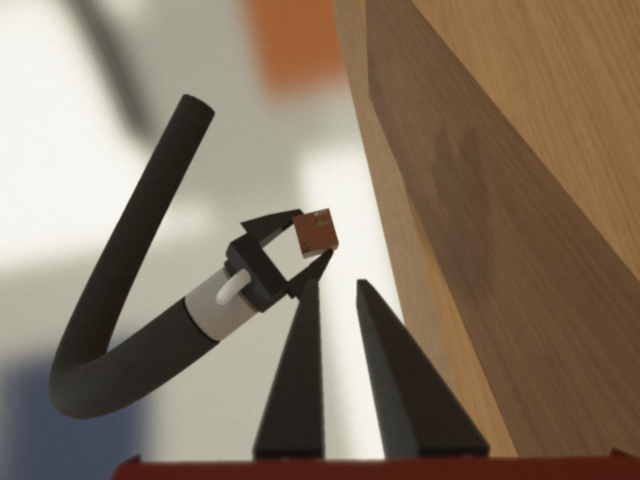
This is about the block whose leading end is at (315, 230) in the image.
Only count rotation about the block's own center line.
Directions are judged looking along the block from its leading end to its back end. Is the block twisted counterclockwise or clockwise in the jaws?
Clockwise
